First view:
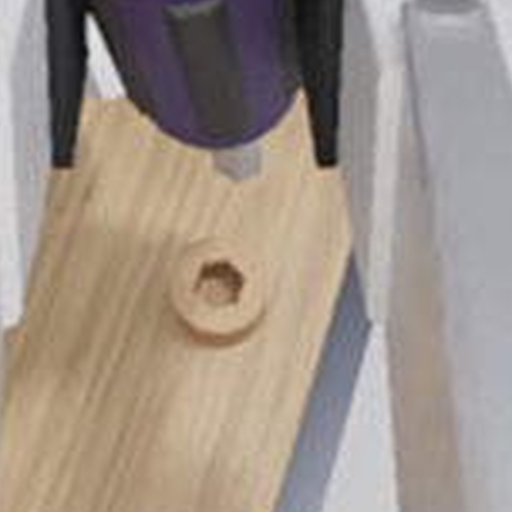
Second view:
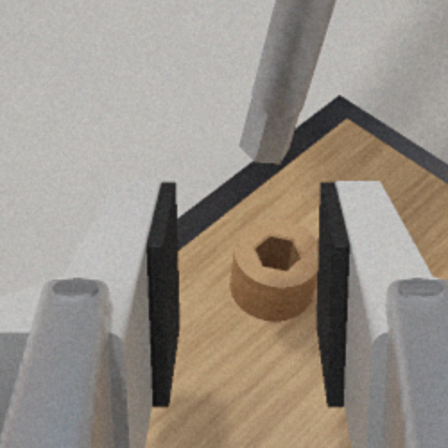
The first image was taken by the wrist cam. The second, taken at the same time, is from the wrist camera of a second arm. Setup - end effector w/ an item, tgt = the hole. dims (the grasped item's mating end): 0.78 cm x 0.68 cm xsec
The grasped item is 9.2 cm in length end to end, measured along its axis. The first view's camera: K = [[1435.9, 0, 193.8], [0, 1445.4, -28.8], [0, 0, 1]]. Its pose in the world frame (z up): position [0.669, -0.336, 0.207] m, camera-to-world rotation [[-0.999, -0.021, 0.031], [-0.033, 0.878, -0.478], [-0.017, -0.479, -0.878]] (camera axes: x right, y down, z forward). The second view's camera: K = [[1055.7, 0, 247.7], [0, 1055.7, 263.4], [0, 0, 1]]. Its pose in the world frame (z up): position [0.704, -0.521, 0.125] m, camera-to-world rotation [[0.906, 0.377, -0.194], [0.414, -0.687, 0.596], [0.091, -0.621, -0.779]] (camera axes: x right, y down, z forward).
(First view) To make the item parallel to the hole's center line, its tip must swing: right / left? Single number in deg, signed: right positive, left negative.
-4.2
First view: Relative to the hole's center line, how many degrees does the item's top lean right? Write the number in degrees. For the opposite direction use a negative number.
-4.2
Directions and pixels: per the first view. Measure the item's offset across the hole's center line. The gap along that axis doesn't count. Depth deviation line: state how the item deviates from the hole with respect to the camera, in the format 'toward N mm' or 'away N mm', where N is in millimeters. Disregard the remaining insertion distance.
away 8.7 mm
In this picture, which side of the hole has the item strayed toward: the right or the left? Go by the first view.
It has strayed toward the right.
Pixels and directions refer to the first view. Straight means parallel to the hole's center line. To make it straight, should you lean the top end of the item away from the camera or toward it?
away
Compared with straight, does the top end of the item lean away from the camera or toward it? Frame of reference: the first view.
toward
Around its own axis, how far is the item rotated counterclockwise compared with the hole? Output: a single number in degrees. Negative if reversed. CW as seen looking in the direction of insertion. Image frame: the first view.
18.6
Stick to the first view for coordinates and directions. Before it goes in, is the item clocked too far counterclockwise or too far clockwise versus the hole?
counterclockwise
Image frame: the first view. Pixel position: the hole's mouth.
[219, 283]
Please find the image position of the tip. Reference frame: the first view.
[238, 159]
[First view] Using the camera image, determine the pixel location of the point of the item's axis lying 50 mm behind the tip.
[210, 39]
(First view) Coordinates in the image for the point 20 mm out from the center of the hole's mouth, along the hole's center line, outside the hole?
[218, 244]
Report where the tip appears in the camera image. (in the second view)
[263, 149]
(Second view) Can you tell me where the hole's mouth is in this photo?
[278, 252]
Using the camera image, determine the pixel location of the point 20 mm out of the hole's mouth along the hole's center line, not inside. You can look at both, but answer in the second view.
[291, 176]
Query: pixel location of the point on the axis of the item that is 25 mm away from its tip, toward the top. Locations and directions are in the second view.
[301, 13]
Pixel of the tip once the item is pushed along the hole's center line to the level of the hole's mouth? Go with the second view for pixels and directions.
[244, 280]
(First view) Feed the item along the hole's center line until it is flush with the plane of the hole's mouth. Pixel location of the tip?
[236, 231]
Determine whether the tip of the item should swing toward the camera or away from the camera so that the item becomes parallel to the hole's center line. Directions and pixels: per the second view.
Away
